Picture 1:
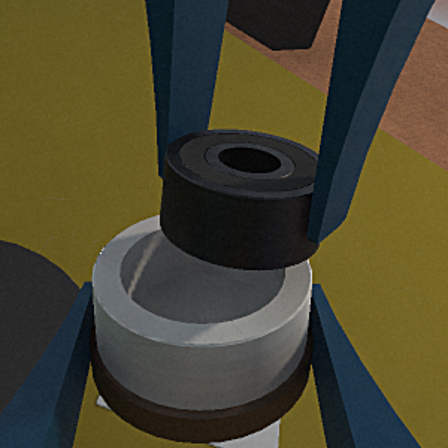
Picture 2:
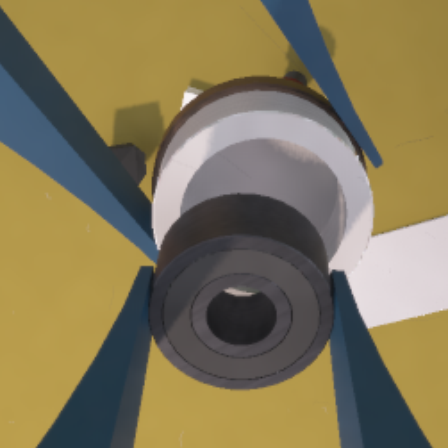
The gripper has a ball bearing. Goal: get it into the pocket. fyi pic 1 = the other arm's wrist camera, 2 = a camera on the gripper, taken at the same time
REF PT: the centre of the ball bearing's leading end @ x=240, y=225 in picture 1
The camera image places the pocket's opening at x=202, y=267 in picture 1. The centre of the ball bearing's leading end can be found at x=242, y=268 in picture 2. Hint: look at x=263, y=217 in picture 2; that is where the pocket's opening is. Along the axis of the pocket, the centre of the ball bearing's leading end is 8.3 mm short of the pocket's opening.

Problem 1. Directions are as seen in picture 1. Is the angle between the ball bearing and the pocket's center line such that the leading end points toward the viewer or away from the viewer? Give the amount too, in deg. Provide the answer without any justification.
5° toward
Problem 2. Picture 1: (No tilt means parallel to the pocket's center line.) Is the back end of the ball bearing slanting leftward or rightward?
It slants rightward.
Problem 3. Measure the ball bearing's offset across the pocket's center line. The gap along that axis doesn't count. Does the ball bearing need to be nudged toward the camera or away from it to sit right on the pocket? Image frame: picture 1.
Toward it
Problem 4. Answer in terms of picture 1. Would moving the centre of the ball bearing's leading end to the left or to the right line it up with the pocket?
Left
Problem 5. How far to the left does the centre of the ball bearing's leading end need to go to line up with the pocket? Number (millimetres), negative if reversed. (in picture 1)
7.6
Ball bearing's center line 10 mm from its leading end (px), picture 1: x=246, y=182
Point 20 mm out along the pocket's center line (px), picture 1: x=203, y=184
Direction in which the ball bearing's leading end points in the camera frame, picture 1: [-0.12, 0.93, 0.36]
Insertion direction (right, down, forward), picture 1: [-0.02, 0.90, 0.44]
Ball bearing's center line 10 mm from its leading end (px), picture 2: x=241, y=299
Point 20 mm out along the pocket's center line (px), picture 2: x=268, y=262
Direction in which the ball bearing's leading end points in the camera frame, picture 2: [-0.01, -0.36, 0.93]
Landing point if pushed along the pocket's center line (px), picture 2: x=242, y=249
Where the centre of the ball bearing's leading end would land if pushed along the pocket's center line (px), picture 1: x=238, y=257
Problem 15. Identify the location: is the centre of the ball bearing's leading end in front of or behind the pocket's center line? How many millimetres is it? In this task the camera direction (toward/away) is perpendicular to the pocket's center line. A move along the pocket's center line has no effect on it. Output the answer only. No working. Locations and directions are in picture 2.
6.8 mm behind
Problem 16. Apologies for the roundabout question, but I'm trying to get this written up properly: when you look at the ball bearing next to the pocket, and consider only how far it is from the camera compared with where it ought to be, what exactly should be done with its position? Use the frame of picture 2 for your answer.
Move it closer to the camera
